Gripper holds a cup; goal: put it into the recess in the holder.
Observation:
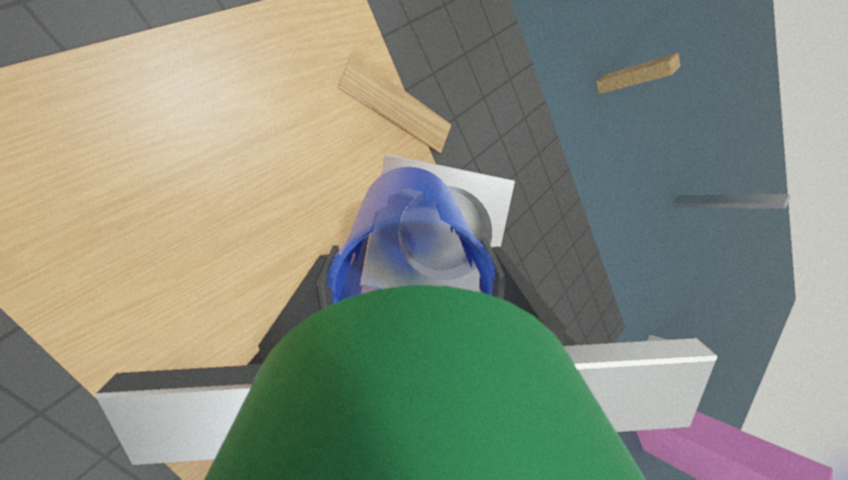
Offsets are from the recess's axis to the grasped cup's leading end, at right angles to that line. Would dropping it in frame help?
Yes

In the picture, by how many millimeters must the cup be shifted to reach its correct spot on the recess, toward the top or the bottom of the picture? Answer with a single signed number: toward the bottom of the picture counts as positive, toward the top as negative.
+11.3 mm

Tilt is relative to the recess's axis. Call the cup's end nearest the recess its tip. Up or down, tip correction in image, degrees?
Down 18°

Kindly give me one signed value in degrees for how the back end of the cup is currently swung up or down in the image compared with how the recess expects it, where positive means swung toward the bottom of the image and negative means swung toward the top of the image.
+18°
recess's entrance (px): [445, 233]
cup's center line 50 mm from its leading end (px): [411, 259]
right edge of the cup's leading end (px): [455, 212]
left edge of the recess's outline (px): [398, 233]
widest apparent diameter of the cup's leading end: 93 px
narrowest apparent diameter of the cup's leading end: 88 px
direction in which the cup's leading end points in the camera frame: [-0.05, -0.40, 0.91]

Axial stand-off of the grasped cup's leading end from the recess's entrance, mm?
Can't tell exactly from nearly end-on: roughly 8 to 29 mm. A look from the side would help.
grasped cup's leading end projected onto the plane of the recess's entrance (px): [409, 212]
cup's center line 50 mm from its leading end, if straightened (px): [408, 215]
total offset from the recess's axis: 22.8 mm
